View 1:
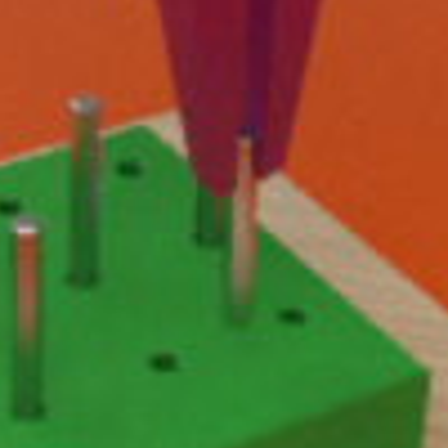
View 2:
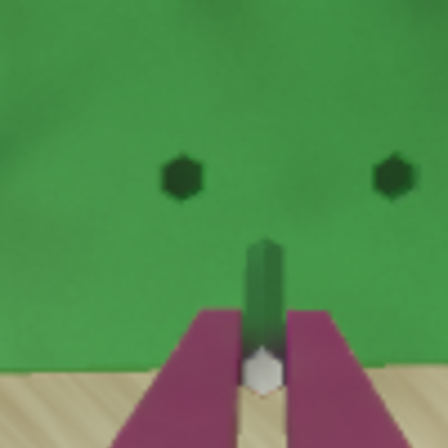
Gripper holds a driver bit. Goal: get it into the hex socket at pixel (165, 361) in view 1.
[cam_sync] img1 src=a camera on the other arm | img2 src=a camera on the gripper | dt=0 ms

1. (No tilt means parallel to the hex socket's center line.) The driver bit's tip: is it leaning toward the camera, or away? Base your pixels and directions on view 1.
away

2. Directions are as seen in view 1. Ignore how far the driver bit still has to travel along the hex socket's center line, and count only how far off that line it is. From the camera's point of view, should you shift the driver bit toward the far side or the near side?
The far side

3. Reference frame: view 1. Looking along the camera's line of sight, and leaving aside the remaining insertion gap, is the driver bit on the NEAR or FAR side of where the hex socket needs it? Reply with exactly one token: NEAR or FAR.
NEAR

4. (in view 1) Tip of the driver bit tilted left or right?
Right

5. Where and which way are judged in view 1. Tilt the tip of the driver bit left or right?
Left

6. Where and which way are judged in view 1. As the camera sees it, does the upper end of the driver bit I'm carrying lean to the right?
No

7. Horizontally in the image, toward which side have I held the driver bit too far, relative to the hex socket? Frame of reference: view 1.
The right.

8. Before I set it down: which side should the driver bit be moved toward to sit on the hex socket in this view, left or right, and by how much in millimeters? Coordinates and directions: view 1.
Left, 9 millimeters
